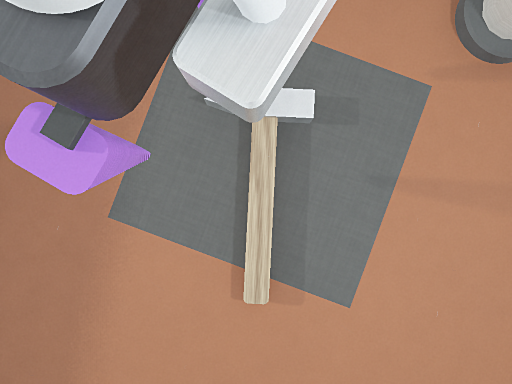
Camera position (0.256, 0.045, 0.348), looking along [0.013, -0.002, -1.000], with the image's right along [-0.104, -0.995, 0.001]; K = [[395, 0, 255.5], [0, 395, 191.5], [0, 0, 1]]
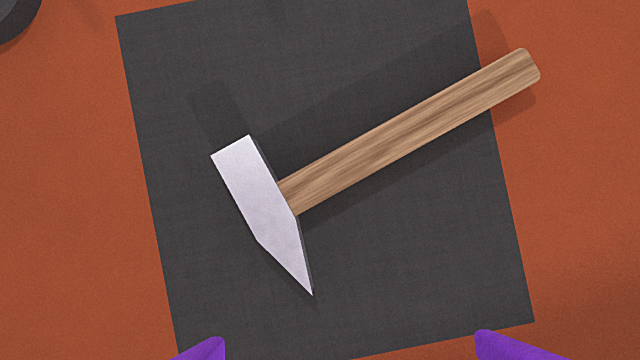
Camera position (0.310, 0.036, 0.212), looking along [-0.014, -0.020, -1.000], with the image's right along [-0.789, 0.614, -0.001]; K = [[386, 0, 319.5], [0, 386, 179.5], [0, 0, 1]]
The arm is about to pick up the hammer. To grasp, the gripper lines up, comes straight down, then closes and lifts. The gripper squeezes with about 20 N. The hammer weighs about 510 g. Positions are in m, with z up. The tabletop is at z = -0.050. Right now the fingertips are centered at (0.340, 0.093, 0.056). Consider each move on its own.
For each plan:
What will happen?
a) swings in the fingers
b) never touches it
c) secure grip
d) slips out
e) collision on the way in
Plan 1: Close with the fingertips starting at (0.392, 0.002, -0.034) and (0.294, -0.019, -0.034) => a
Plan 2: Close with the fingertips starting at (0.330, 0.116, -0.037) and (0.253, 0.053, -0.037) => e
